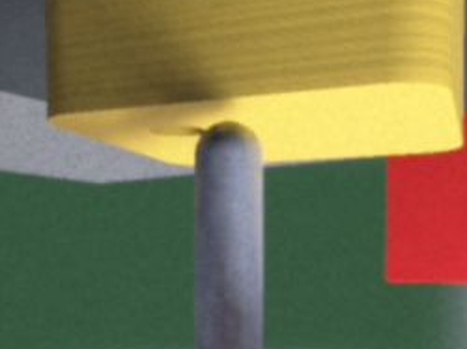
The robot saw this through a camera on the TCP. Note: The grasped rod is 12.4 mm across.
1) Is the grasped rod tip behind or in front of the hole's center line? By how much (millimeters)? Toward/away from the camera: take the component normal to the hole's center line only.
In front, 31.1 mm
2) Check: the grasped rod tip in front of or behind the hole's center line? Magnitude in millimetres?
In front, 31.1 mm
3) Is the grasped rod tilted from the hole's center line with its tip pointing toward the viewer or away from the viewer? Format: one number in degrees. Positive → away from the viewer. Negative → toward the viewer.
-2
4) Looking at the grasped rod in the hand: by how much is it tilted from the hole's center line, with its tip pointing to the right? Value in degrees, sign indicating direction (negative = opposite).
0
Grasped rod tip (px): [228, 121]
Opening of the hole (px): [178, 131]
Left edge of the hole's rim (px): [150, 131]
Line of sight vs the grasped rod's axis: 81°
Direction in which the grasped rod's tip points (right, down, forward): [0.00, -1.00, -0.08]
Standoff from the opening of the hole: 4.1 mm
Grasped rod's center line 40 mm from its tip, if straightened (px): [229, 343]
